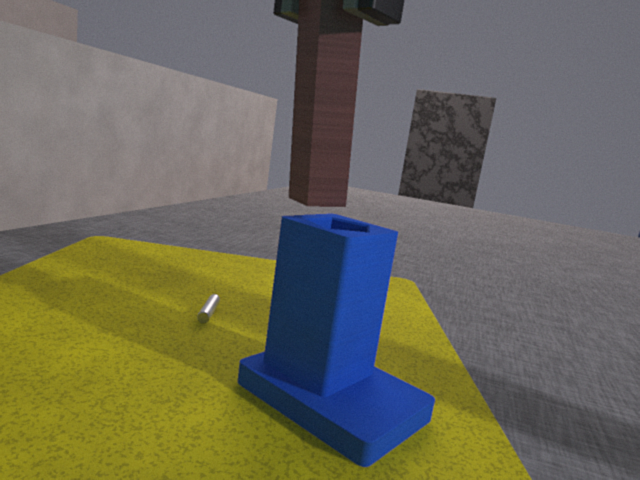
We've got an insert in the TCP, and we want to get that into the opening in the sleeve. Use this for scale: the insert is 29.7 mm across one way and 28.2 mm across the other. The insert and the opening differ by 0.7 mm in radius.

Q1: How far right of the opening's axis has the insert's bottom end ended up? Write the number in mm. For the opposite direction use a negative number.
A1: -11.3

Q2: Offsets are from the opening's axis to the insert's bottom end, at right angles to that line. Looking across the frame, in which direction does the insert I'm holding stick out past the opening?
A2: To the left.

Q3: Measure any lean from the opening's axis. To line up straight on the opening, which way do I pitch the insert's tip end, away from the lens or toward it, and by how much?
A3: Toward the lens, 5°

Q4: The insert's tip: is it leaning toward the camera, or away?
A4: away

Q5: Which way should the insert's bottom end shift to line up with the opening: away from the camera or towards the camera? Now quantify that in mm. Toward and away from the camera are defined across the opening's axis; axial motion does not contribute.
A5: Hard to tell from this view: probably between 3.0 mm towards and 9.0 mm away. A closer look or another angle would help.

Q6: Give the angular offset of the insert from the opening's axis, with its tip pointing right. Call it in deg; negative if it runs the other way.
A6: 4

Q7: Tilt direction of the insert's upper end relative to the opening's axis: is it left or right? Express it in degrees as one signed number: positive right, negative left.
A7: -4

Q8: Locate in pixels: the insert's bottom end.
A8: [320, 200]

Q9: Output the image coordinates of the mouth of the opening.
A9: [340, 224]

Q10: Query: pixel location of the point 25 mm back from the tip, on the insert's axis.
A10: [324, 148]

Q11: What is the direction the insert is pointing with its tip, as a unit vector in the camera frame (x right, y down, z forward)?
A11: [-0.07, 0.95, 0.29]

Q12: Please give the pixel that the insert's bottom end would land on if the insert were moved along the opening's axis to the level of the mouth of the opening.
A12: [317, 220]

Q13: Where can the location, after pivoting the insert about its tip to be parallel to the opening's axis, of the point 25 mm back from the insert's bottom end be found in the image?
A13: [327, 148]

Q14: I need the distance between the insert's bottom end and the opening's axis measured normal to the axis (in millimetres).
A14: 11.3
